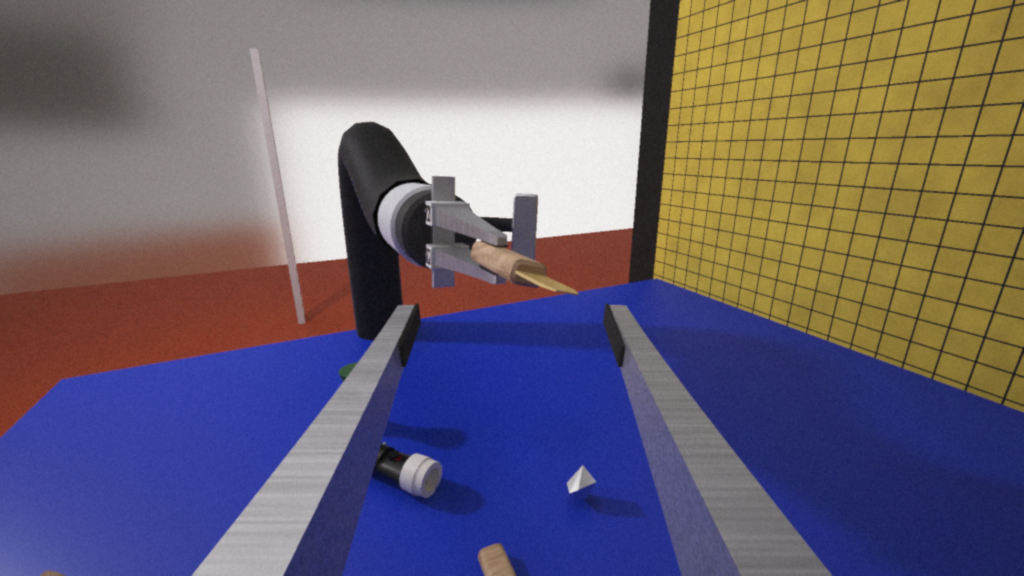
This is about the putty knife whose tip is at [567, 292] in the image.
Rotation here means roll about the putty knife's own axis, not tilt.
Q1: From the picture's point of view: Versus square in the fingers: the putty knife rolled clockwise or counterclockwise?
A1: Clockwise
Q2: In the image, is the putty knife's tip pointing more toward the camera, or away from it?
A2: Toward
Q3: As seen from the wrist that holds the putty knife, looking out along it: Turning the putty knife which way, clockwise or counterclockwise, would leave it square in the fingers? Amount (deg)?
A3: Clockwise, 13°
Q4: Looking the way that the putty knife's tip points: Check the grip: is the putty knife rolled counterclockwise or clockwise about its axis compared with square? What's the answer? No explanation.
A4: Counterclockwise
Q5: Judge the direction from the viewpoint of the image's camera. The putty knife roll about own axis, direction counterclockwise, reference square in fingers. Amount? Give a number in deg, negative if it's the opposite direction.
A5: -13
